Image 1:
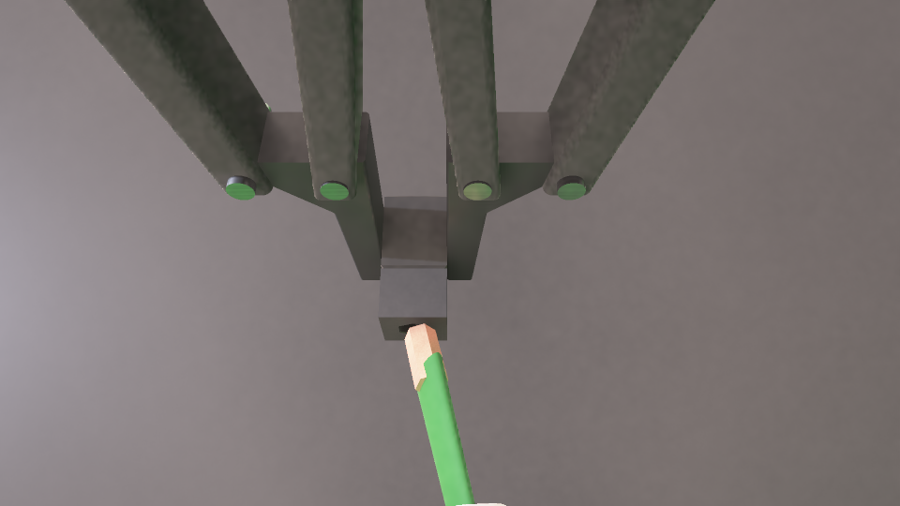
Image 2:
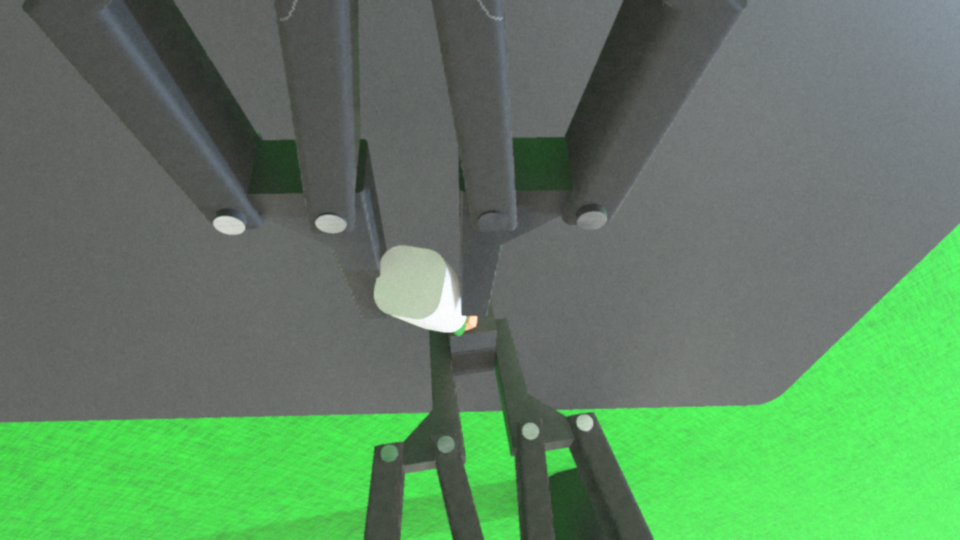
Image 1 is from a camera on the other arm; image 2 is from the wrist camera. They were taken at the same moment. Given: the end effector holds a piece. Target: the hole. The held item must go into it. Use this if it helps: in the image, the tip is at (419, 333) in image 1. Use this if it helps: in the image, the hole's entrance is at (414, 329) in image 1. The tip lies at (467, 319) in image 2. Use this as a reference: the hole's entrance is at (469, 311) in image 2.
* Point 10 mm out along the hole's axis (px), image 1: (413, 379)
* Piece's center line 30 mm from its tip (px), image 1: (453, 477)
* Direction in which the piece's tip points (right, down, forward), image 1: [-0.21, -0.66, 0.72]
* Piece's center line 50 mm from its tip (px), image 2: (429, 294)
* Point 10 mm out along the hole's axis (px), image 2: (469, 292)
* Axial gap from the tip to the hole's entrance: 2.2 mm
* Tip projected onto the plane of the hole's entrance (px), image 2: (467, 323)
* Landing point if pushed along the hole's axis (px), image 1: (419, 323)
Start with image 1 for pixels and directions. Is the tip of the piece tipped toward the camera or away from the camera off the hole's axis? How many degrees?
Away, 22°
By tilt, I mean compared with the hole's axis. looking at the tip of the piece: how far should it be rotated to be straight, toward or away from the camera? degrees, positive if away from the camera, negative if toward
-22°
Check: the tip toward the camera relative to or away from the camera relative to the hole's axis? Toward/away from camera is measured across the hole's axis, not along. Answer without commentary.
Toward
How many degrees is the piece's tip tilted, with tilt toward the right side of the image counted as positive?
-11°
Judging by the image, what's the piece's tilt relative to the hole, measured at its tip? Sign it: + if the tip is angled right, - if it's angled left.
-11°
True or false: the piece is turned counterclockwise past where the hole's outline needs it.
False
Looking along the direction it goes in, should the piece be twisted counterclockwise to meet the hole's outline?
Yes.
